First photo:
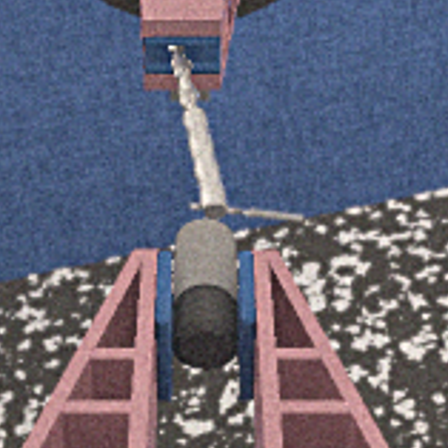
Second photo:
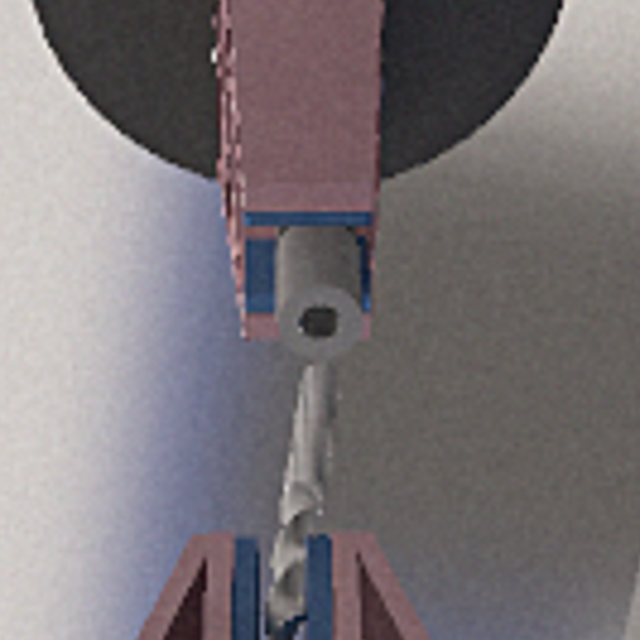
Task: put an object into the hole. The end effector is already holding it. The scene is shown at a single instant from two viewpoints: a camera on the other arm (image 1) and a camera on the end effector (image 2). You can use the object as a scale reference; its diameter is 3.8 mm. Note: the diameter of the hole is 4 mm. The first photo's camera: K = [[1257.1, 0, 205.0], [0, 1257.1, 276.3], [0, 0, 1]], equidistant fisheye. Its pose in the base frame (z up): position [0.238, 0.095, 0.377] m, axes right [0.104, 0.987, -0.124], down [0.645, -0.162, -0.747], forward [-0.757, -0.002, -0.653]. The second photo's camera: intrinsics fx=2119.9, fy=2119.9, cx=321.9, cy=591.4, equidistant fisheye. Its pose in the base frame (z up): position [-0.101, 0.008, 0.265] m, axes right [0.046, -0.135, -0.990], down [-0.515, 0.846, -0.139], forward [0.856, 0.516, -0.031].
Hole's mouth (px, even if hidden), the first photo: [205, 243]
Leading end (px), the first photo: [216, 211]
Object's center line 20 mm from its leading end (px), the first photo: [198, 136]
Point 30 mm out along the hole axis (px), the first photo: [205, 138]
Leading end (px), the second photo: [321, 378]
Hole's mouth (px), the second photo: [320, 322]
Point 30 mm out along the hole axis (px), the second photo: [326, 487]
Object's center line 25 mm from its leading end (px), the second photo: [305, 491]
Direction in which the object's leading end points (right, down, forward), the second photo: [0.06, -0.49, 0.87]
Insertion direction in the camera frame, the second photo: [-0.02, -0.60, 0.80]
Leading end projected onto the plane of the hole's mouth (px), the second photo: [320, 336]
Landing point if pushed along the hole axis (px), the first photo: [216, 243]
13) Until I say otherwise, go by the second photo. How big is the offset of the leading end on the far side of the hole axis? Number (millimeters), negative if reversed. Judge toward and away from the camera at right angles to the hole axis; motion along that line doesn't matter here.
+2
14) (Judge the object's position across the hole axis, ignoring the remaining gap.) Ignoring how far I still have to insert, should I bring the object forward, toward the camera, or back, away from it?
I should bring it forward.
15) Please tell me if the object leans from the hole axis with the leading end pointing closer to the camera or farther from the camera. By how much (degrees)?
8° farther
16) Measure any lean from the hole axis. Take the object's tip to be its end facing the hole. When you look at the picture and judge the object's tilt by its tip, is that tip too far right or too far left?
The tip is too far right.
